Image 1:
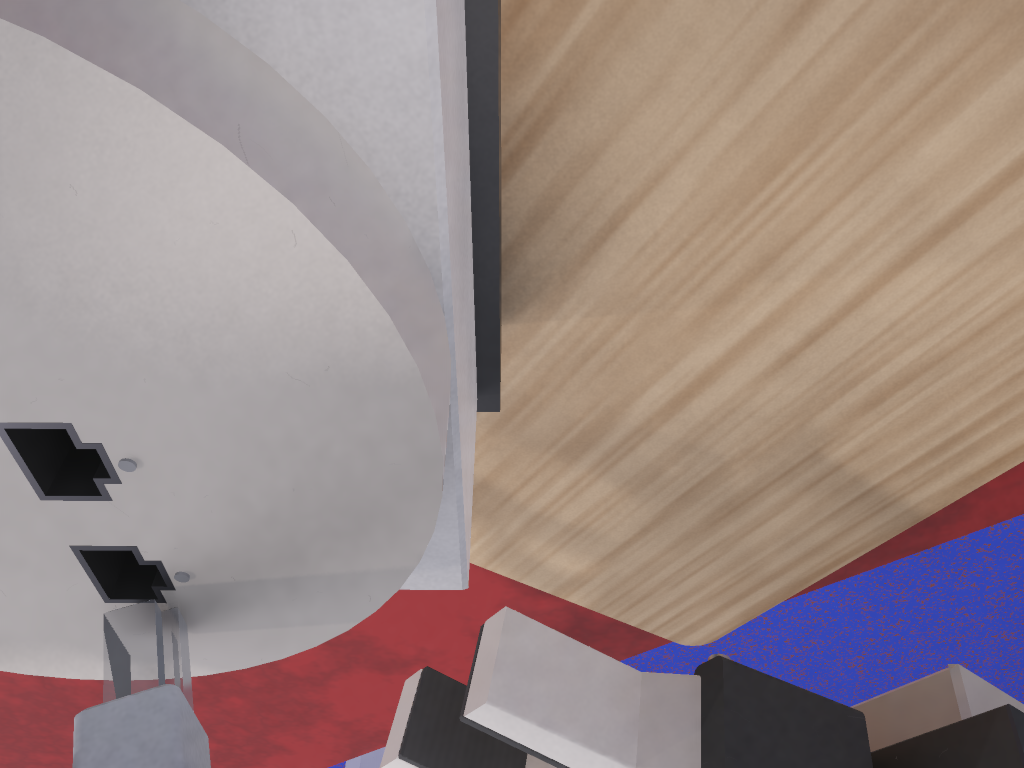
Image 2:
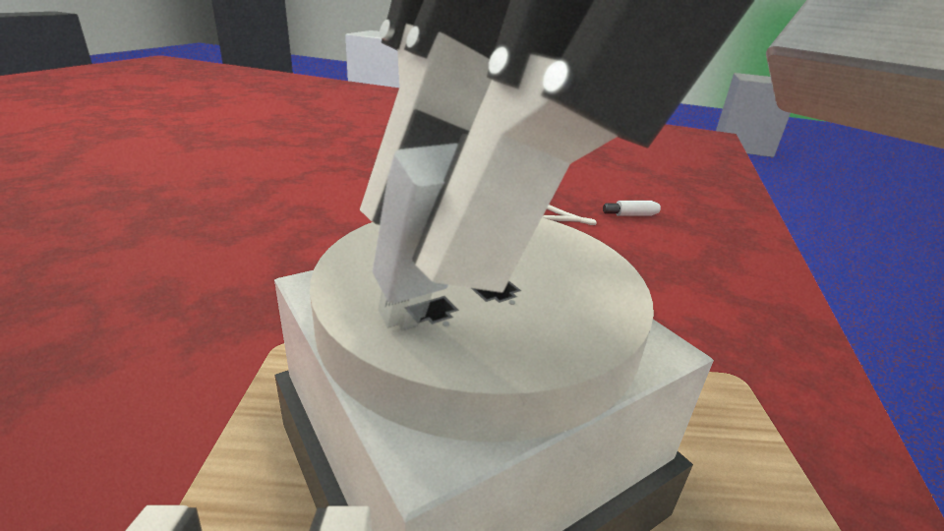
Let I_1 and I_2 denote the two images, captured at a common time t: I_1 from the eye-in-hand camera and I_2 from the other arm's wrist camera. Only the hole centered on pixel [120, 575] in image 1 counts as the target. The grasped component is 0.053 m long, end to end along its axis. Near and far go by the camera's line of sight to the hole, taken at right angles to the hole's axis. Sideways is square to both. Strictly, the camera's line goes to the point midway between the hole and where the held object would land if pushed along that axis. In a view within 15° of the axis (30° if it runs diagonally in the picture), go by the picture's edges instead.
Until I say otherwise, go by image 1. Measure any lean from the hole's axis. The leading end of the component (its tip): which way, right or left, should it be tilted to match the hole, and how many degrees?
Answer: Right, 17°
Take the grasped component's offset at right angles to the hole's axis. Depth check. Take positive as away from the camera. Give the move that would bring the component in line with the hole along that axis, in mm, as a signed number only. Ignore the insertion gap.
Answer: -8.6
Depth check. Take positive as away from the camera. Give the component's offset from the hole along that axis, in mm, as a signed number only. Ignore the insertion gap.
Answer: +8.6
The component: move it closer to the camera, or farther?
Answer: Closer
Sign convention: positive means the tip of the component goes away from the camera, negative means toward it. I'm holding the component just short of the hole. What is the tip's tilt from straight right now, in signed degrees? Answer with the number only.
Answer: 10
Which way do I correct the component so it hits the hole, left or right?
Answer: left
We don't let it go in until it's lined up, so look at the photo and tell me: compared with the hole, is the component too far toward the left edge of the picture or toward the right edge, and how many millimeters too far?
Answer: Toward the right edge, 5.1 mm
